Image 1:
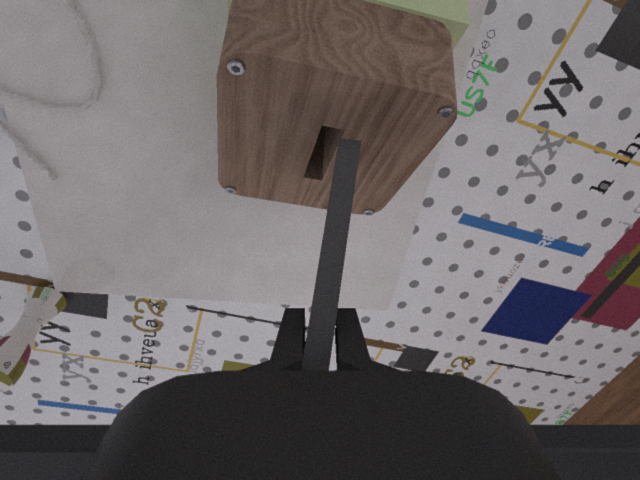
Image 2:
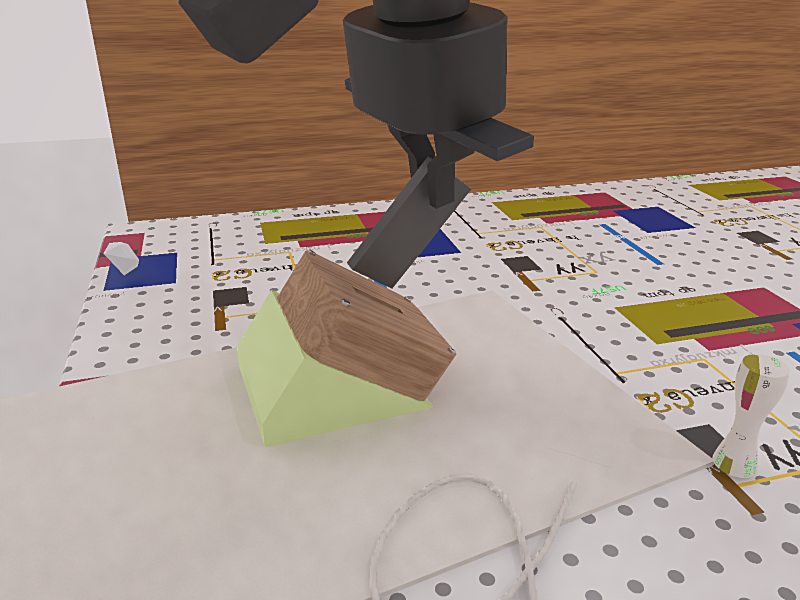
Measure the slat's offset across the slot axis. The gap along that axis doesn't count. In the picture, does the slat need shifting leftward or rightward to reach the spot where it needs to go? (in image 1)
It needs shifting leftward.
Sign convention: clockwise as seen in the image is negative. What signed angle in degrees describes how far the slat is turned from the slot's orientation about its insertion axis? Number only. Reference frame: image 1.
12.9
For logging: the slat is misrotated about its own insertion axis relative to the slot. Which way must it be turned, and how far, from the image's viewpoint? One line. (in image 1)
clockwise 12.9 degrees
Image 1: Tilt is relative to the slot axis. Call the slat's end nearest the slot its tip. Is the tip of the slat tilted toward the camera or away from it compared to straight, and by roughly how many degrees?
Toward the camera, 2.6°
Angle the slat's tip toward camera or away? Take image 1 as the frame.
away
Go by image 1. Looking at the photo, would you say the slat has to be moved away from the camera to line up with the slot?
Yes
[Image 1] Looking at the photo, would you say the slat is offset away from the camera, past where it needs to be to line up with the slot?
No
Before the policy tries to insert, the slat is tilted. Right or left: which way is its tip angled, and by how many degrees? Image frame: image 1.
Right, 5.3 degrees
